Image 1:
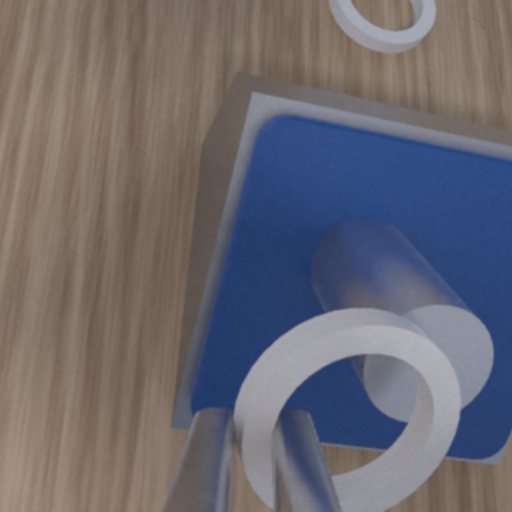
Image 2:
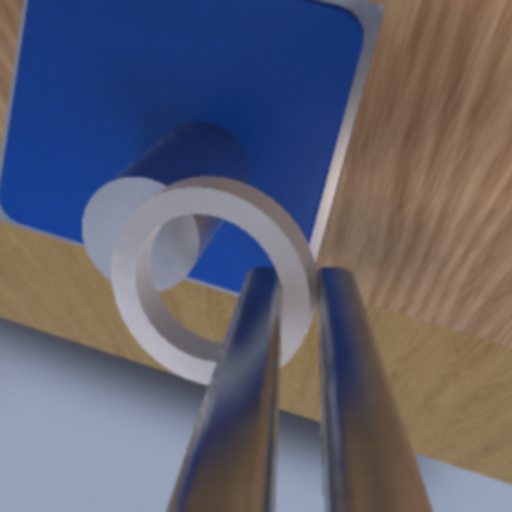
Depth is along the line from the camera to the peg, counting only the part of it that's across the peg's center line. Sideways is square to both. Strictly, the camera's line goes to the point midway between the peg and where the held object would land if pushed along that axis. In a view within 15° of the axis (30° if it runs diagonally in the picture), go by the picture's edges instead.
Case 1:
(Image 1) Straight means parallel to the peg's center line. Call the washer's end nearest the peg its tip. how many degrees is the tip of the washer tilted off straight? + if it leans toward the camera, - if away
+3.2°
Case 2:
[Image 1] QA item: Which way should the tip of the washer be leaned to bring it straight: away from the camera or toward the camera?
The tip should be leaned 3.2° away from the camera.
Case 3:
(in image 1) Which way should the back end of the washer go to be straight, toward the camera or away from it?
Toward the camera, by 3.2°.
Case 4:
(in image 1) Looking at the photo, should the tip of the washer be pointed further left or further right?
It should be pointed further right.
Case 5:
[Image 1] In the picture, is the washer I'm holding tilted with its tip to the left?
Yes
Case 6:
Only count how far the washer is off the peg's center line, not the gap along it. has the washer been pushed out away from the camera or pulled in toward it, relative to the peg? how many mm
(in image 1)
pulled in toward the camera, 10.3 mm
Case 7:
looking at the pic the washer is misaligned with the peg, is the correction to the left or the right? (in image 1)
to the right
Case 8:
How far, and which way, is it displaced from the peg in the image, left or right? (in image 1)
17.1 mm left
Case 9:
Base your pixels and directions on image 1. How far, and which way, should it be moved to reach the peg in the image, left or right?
17.1 mm right
